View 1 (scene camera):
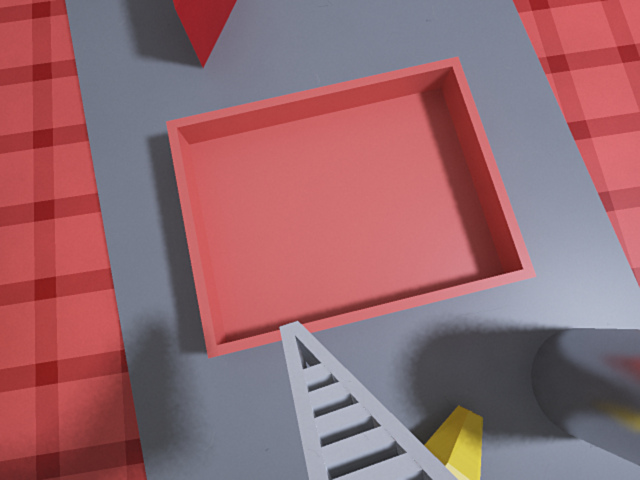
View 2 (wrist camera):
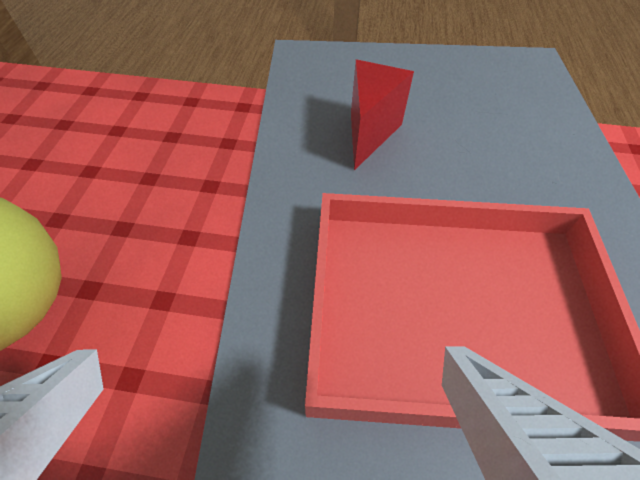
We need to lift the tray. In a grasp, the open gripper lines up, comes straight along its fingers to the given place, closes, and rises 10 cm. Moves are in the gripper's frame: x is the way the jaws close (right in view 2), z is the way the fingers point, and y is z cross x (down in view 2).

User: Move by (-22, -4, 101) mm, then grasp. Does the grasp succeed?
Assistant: Yes.

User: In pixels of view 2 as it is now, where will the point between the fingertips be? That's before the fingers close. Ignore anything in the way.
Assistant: (248, 241)

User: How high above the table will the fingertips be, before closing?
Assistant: 11 mm

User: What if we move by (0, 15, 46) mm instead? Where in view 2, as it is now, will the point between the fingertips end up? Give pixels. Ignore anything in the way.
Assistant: (286, 332)

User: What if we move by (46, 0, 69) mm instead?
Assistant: (399, 271)

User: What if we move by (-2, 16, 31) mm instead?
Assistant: (277, 356)

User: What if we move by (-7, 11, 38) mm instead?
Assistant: (264, 333)
